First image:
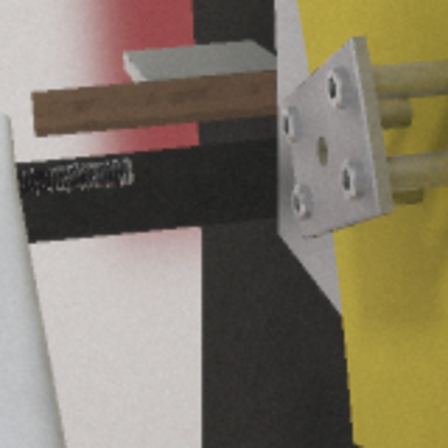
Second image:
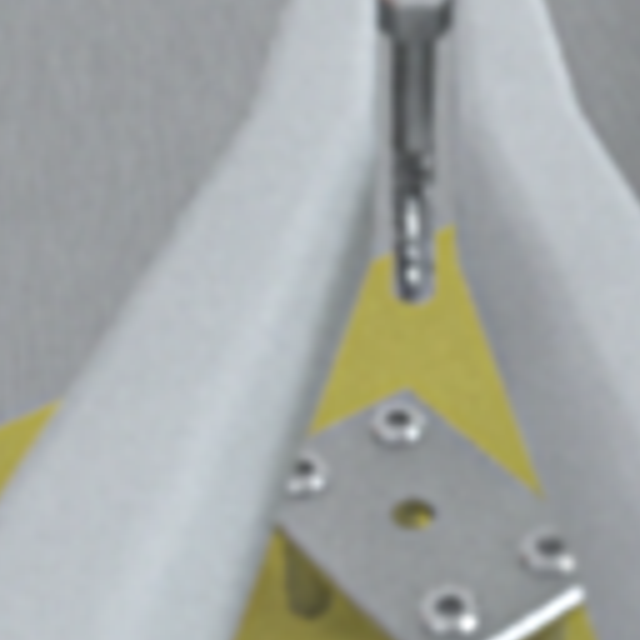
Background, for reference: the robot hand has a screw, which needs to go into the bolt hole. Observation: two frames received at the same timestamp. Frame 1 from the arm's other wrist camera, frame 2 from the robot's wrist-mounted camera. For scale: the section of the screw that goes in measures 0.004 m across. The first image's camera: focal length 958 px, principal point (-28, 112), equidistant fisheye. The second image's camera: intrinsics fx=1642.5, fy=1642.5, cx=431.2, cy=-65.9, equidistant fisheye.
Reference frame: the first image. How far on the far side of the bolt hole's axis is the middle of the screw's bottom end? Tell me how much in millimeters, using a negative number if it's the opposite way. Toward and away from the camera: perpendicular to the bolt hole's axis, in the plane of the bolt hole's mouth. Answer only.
-0.1
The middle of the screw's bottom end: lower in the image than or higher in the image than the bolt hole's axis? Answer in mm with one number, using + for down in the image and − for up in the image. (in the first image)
0.0
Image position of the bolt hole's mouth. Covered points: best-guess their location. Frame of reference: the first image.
(322, 151)
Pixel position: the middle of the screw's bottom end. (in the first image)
(130, 171)
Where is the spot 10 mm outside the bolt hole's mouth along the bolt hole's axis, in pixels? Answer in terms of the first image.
(259, 158)
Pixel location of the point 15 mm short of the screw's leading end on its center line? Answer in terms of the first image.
(27, 181)
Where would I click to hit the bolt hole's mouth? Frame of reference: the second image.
(412, 514)
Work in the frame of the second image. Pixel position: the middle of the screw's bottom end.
(413, 292)
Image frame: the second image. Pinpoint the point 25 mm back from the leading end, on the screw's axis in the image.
(413, 56)
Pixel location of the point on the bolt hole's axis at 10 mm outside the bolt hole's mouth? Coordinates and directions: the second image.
(412, 444)
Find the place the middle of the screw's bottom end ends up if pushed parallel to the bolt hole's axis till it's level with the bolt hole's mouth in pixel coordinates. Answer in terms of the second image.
(413, 514)
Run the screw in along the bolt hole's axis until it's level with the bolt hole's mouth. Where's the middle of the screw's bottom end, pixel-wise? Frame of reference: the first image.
(322, 151)
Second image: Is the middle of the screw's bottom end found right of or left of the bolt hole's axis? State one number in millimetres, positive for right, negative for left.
0.1
